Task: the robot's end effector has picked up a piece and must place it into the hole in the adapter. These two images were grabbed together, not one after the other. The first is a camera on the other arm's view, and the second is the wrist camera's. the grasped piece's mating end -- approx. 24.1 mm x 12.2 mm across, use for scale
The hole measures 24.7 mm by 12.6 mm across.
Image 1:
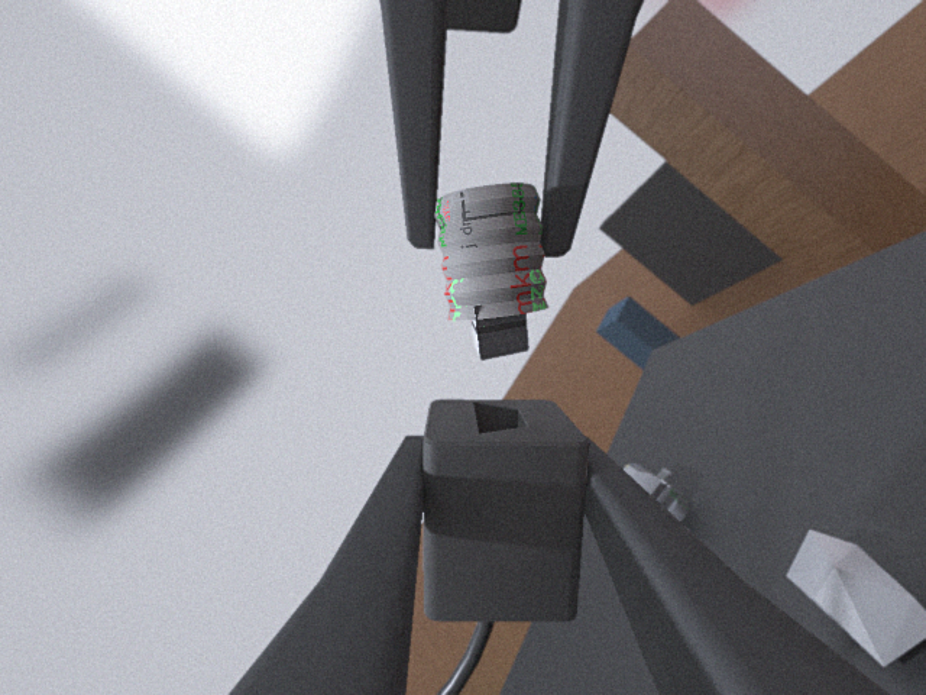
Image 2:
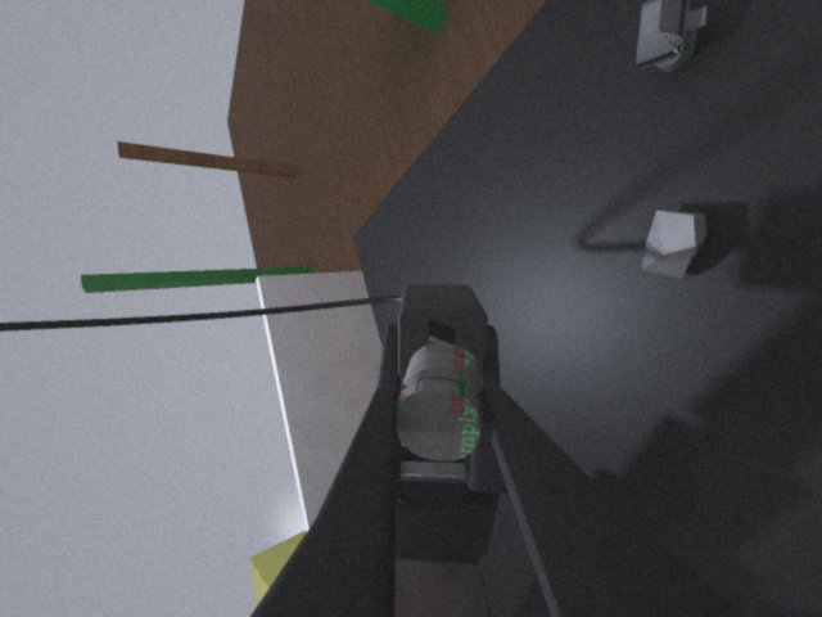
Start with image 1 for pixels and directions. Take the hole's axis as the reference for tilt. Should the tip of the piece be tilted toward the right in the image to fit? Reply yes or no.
no
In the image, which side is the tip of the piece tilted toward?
Right
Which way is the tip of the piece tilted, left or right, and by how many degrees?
Right, 7 degrees
